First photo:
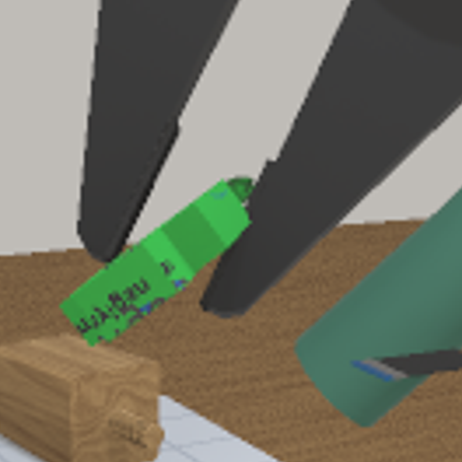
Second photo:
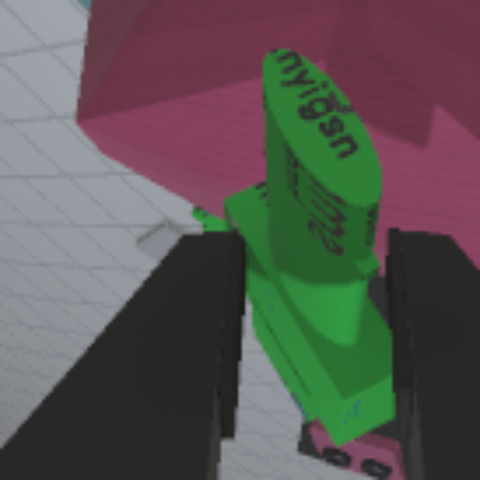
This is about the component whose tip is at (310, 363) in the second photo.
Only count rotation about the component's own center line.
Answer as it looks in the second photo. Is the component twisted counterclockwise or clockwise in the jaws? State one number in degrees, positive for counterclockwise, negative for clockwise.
29
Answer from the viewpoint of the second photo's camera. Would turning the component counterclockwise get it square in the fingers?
no
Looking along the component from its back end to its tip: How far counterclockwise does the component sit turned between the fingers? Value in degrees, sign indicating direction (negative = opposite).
29
